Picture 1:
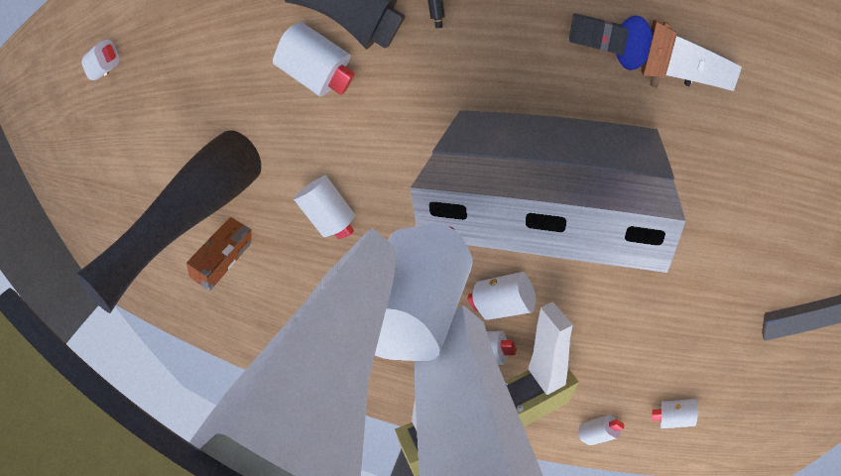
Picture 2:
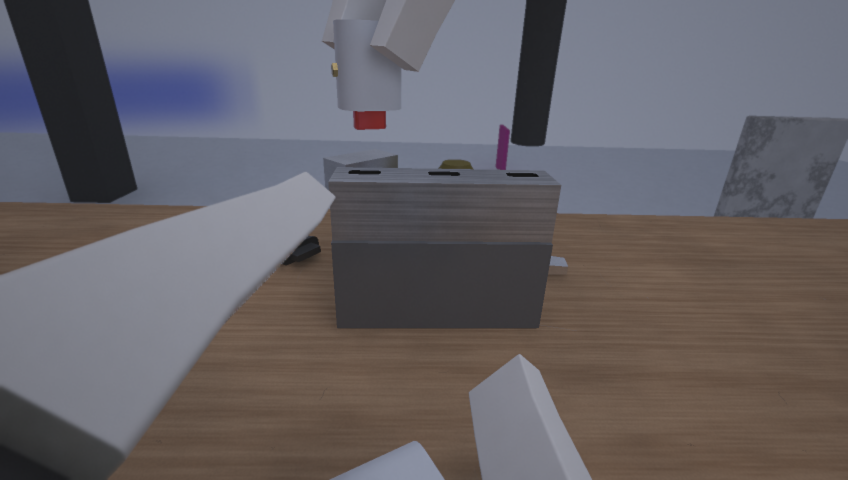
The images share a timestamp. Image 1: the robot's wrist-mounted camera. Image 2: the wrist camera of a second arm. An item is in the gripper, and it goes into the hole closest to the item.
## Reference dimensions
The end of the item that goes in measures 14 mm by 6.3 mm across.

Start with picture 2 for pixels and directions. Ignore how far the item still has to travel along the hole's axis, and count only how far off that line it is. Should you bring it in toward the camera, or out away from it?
In toward the camera

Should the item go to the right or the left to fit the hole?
It should go to the left.

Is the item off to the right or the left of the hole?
It's off to the right.

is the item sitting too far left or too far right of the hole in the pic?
too far right
